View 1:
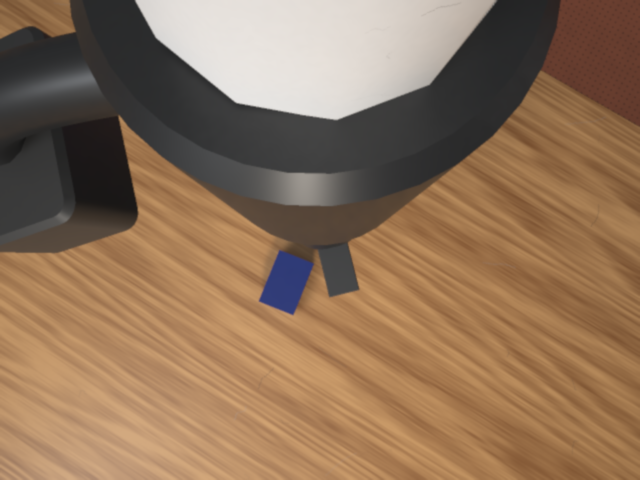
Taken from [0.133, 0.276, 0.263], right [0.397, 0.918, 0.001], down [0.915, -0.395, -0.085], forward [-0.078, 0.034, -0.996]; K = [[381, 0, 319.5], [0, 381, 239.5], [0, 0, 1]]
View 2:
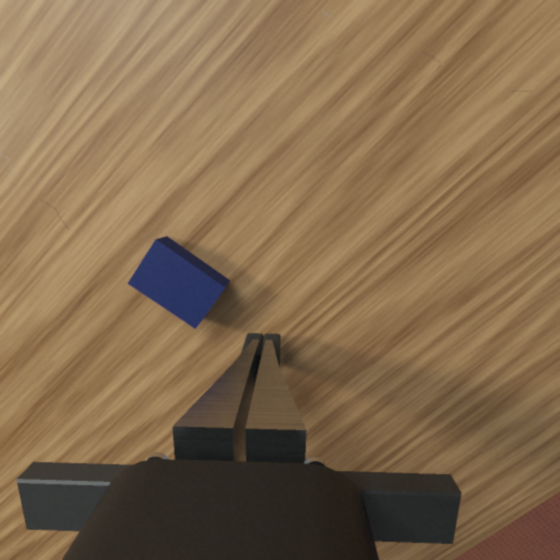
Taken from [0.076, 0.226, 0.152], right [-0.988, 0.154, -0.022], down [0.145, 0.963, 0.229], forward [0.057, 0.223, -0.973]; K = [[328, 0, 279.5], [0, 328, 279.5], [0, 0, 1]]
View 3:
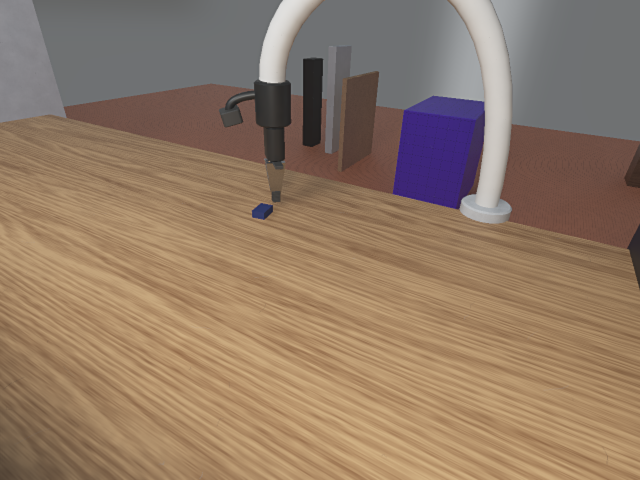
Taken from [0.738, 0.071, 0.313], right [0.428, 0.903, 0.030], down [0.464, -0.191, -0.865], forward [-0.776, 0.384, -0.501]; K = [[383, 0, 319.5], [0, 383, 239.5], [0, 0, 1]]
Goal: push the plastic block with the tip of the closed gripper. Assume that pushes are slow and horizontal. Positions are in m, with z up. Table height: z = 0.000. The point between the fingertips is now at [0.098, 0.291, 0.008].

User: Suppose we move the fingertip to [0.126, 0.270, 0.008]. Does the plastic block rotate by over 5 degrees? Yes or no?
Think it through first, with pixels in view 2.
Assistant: The push goes from [263, 347] to [197, 315].
In view 2, it goes mostly left.
The center of mass is at [181, 281].
The push's line passes below the center of mass.
Pushing left, below the center of mass, turns it clockwise.
Answer: Yes
